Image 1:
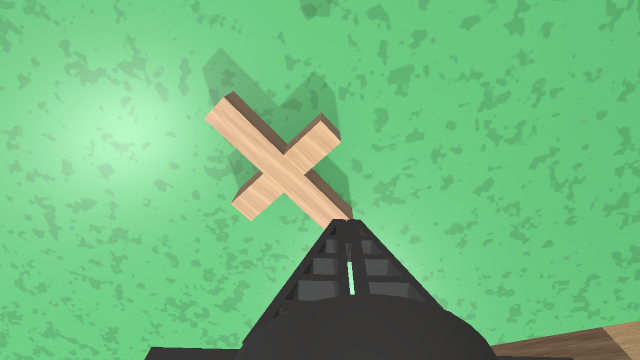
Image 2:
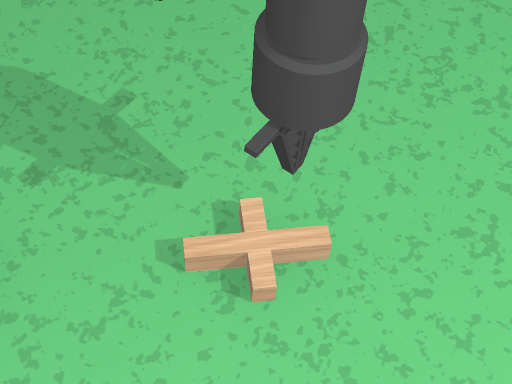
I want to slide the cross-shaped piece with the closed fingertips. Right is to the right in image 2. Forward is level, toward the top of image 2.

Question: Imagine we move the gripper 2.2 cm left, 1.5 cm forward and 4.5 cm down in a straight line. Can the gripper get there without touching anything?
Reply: Yes
